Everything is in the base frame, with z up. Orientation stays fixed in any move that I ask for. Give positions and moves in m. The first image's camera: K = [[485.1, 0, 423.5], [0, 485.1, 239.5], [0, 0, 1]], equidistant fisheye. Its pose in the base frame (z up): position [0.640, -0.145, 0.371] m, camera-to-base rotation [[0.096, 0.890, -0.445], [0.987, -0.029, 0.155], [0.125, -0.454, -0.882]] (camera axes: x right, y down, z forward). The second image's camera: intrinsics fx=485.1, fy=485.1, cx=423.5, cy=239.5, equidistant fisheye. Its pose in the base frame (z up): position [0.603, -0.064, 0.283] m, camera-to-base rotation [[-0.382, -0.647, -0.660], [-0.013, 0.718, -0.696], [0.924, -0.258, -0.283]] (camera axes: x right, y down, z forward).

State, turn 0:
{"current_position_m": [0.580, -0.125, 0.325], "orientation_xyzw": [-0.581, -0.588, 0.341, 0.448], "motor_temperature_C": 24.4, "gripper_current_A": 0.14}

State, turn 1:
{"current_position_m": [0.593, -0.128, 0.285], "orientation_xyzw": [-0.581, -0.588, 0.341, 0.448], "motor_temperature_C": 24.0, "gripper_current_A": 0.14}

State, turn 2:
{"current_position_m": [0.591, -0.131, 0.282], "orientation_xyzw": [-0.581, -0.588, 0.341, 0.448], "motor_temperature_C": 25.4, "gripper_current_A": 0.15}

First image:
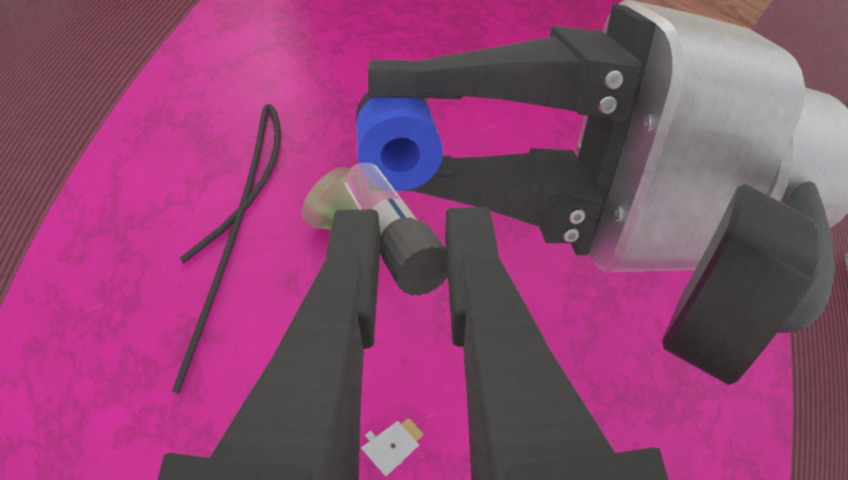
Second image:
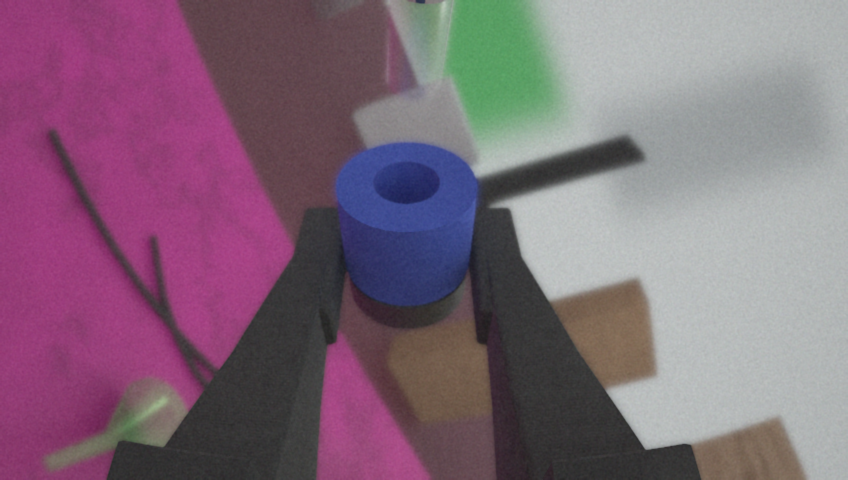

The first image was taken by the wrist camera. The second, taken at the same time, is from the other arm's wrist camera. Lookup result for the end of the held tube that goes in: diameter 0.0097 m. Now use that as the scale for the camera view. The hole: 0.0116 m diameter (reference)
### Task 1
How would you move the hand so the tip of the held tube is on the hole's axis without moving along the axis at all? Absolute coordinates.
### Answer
[0.591, -0.120, 0.281]

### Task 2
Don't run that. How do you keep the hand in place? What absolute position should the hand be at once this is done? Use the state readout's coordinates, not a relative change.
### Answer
[0.591, -0.131, 0.282]
